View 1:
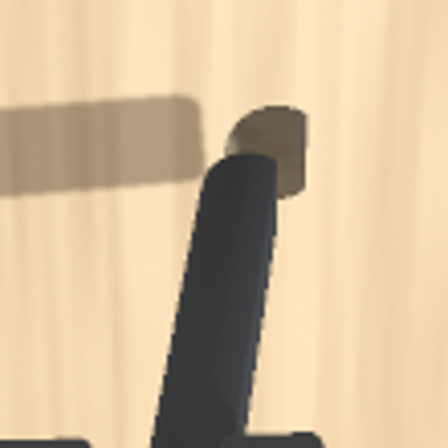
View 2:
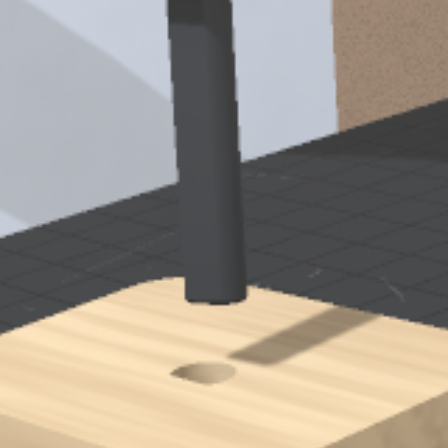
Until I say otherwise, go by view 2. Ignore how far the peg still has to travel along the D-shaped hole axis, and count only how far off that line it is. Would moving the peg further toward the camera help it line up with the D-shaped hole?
Yes
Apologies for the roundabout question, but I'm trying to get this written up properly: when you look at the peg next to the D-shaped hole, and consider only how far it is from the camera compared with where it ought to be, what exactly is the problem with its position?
It's too far from the camera
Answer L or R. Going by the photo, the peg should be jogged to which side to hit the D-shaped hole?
L
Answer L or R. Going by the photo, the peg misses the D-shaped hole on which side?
R
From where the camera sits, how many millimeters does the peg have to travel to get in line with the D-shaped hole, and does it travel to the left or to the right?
2.6 mm, to the left
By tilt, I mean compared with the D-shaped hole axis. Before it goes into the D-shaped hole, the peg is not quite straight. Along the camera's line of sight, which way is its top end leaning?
Away from the camera
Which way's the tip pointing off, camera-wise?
Toward the camera.
